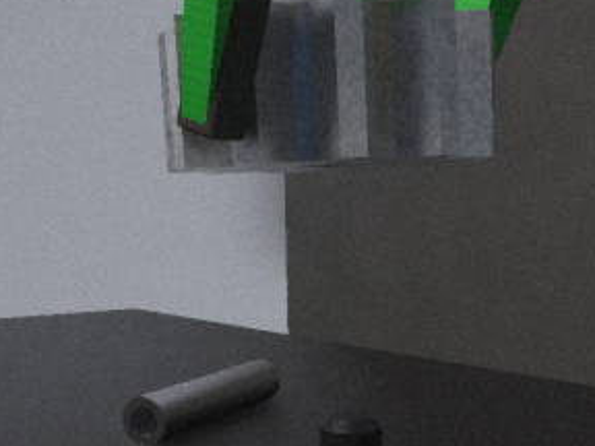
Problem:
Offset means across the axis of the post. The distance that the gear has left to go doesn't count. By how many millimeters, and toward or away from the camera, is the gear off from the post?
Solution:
3.7 mm away from the camera.
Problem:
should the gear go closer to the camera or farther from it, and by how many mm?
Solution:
closer to the camera, 3.7 mm
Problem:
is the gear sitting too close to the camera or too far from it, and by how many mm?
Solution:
too far from the camera, 3.7 mm
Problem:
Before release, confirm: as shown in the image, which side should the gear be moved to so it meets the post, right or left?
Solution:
Right
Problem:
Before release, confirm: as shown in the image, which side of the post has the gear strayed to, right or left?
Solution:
Left
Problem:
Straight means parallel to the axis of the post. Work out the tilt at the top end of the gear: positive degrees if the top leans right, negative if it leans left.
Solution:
-2°
